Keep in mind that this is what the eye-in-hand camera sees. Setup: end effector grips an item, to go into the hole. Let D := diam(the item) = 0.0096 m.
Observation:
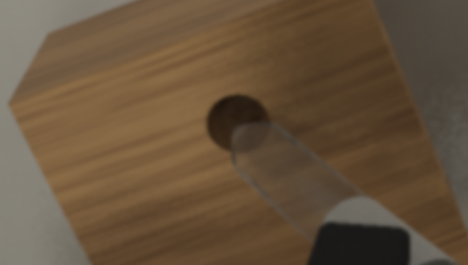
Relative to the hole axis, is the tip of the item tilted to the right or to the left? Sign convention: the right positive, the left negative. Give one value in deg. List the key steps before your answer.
Tip at (239, 132)
30 mm back along its center line: (323, 205)
If it were straight, that would be at (236, 219)
The difference has a component of 86.5 px to the right
At about 7.56 px/mm, that's 86.5 / 7.56 = 11.4 mm
Its rear end leans asin(11.4 / 30) = 22° that way, so its tip points to the left
So: -22
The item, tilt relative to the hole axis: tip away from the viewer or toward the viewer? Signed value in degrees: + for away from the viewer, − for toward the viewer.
3
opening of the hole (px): (238, 124)
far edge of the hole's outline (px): (237, 153)
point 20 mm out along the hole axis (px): (236, 176)
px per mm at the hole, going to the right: 6.3
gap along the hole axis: 3.5 mm
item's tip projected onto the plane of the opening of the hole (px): (240, 124)
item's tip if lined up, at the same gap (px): (237, 132)
